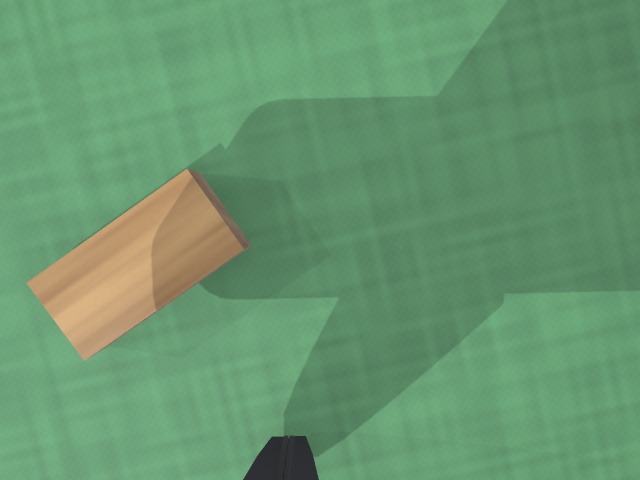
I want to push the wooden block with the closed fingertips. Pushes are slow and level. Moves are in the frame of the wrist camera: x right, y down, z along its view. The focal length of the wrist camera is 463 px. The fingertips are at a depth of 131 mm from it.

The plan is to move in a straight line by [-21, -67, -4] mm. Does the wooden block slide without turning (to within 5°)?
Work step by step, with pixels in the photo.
The push goes from [289, 456] to [212, 217].
In the photo, it goes mostly up.
The center of mass is at [144, 263].
The push's line passes right of the center of mass.
Pushing up, right of the center of mass, turns it counterclockwise.
Answer: No
